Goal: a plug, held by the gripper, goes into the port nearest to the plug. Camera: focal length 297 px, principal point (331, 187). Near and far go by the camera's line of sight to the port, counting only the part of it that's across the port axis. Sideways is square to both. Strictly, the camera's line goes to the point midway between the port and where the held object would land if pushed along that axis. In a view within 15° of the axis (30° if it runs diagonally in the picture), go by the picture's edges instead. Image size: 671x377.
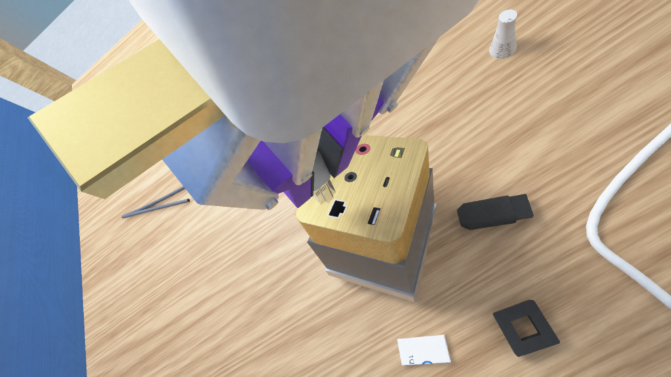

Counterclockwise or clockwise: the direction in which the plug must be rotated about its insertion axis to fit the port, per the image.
counterclockwise
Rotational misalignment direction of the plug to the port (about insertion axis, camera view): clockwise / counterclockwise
clockwise
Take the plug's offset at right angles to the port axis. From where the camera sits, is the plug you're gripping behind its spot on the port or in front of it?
In front
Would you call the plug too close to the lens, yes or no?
Yes
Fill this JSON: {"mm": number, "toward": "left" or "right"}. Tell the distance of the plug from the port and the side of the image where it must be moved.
{"mm": 2.6, "toward": "right"}
